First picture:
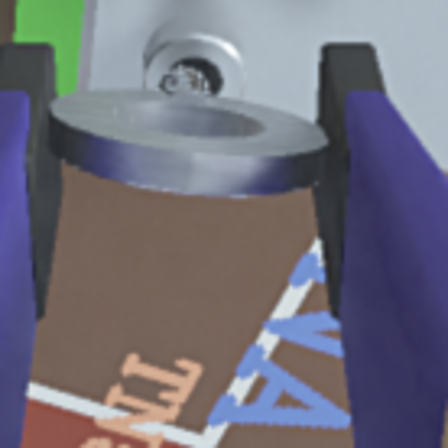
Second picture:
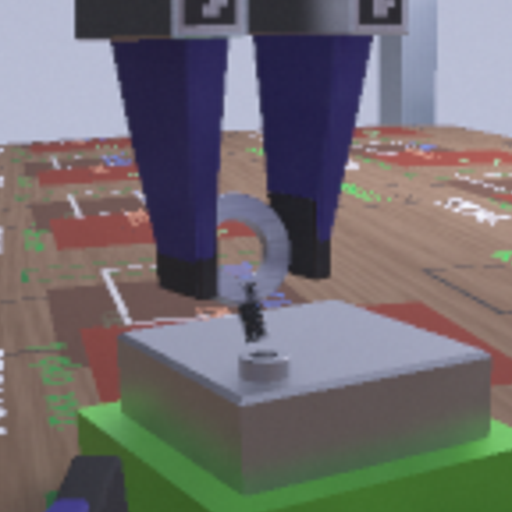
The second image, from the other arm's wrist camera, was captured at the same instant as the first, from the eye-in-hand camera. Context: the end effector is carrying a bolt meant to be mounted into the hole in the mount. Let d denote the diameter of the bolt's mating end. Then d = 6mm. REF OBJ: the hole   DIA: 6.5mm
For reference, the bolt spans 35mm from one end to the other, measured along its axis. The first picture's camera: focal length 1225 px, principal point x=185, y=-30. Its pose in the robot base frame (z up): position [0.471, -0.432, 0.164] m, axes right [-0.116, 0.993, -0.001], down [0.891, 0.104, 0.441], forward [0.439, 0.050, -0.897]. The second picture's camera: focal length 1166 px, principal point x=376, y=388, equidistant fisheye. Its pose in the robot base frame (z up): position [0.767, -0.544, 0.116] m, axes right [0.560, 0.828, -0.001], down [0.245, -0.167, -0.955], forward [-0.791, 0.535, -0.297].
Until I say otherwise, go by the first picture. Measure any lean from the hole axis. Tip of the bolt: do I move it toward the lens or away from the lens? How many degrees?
Toward the lens, 21°
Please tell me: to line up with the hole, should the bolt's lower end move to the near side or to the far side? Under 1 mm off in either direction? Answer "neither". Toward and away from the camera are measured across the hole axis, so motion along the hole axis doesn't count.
neither
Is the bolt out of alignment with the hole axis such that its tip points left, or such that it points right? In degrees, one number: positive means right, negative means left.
-1
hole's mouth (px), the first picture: x=194, y=81
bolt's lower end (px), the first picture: x=182, y=93
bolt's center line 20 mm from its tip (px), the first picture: x=186, y=134
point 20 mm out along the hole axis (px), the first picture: x=195, y=188
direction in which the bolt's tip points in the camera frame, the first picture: [-0.02, -0.09, 1.00]
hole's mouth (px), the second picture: x=263, y=354
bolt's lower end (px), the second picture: x=257, y=341
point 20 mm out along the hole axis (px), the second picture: x=261, y=268
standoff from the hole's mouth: 3.4 mm
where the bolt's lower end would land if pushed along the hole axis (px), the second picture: x=257, y=355
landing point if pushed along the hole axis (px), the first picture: x=182, y=77
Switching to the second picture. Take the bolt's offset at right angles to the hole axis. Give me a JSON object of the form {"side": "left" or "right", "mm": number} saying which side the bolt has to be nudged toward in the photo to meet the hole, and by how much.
{"side": "right", "mm": 1.4}
